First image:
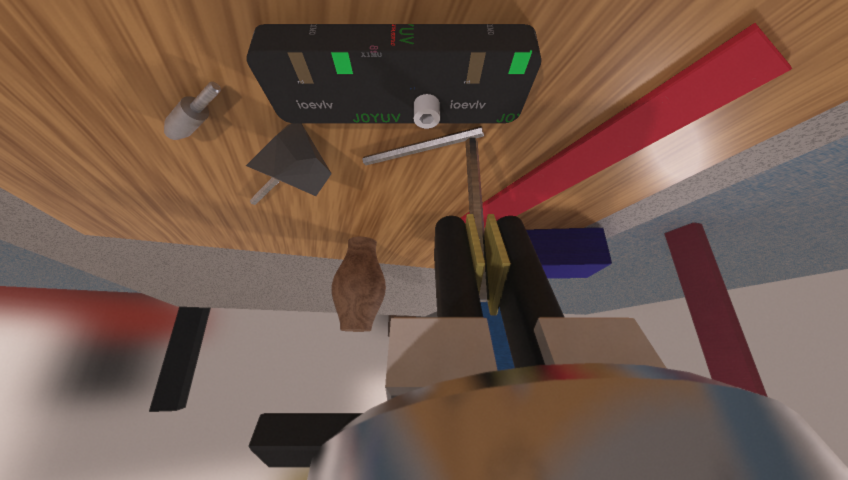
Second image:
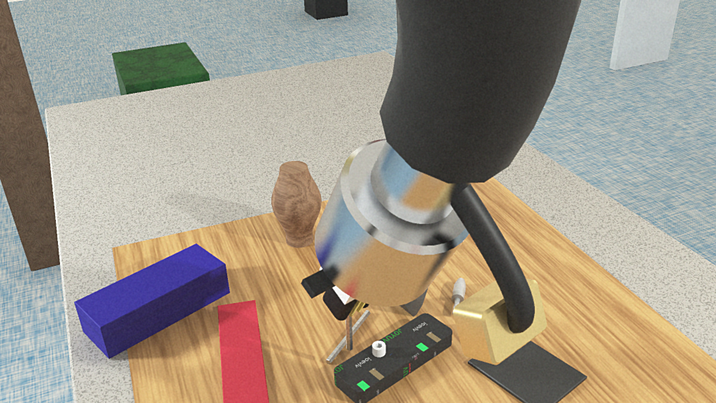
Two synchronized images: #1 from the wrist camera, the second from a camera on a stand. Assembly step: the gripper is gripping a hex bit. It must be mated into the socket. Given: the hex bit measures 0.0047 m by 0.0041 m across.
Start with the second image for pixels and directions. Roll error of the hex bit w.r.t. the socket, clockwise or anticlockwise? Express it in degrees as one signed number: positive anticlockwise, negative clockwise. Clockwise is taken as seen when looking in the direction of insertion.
0
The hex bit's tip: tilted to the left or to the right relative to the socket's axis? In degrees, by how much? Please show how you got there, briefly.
Tip at (349,348)
20 mm back along its center line: (348,326)
If it were straight, that would be at (348,326)
The difference has a component of 0.3 px to the right
At about 1.49 px/mm, that's 0.3 / 1.49 = 0.2 mm
Its tail end leans asin(0.2 / 20) = 1° that way, so its tip points to the left
=> 1° left
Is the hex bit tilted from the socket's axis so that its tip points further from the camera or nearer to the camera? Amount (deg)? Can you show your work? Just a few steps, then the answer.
If it were straight, the hex bit would be seen about 47° from end-on
It's seen about 48° from end-on
Its tail end leans 48 - 47 = 1° further from the camera, so its tip points nearer to the camera
=> 1° nearer
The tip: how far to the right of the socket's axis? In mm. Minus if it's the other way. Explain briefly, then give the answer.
Tip at (349,348), socket at (378,345)
Gap along the axis ≈ 0.2 mm
Pushed straight in, it lands at (349,348)
Its miss has a component of 29.3 px to the left
Scale that way ≈ 1.45 px/mm
Offset = 29.3 / 1.45 = 20.2 mm
=> -20.2
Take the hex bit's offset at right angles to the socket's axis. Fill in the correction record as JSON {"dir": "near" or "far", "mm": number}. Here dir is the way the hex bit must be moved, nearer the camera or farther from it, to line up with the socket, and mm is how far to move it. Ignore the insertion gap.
{"dir": "far", "mm": 2.6}
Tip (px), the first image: (471,140)
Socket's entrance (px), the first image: (426,119)
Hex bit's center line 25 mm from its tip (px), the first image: (475,197)
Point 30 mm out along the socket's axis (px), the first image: (427,194)
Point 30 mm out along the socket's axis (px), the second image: (378,311)
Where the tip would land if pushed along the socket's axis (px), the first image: (471,140)
